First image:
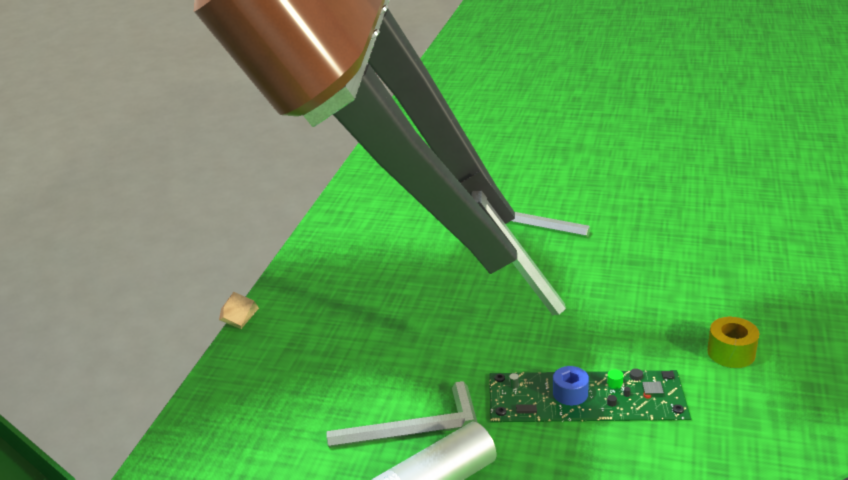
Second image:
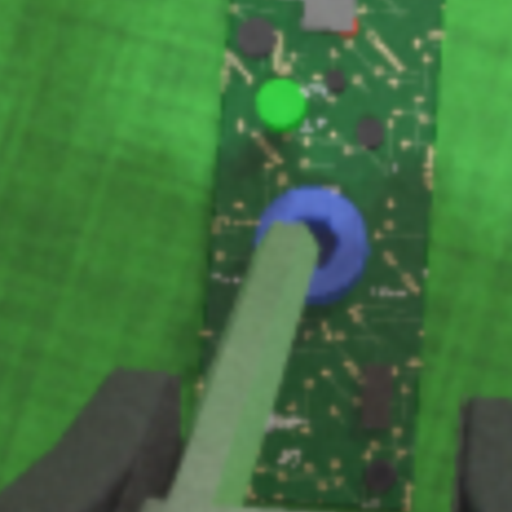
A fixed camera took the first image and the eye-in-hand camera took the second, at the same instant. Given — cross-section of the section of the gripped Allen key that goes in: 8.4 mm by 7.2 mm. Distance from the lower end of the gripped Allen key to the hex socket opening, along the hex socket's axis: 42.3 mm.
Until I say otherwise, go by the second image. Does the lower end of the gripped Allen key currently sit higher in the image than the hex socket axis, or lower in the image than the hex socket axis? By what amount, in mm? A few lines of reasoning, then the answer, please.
Leading end at x=288, y=245, hex socket at x=310, y=242
Gap along the axis ≈ 42.3 mm
Pushed straight in, it lands at x=306, y=283
Its miss has a component of 40.9 px down in the image
Scale that way ≈ 6.25 px/mm
Offset = 40.9 / 6.25 = 6.5 mm
So: Lower, 6.5 mm
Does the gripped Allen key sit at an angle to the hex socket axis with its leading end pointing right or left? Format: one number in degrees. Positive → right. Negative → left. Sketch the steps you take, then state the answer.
Leading end at x=288, y=245
50 mm back along its center line: x=223, y=435
If it were straight, that would be at x=257, y=177
The difference has a component of 38.1 px left
At about 9.49 px/mm, that's 38.1 / 9.49 = 4.0 mm
Its back end leans asin(4.0 / 50) = 5° that way, so its leading end points right
So: 5
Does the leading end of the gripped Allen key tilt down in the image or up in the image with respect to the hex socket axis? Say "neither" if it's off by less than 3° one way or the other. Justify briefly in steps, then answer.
Leading end at x=288, y=245
50 mm back along its center line: x=223, y=435
If it were straight, that would be at x=257, y=177
The difference has a component of 249.9 px down in the image
At about 9.48 px/mm, that's 249.9 / 9.48 = 26.4 mm
Its back end leans asin(26.4 / 50) = 32° that way, so its leading end points up in the image
So: Up
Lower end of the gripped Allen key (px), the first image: x=559, y=310
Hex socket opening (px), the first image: x=570, y=377
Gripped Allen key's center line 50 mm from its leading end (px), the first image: x=502, y=235
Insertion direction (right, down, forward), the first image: [0.07, 0.84, 0.53]
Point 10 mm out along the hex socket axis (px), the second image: x=306, y=232
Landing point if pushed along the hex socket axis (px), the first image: x=557, y=377
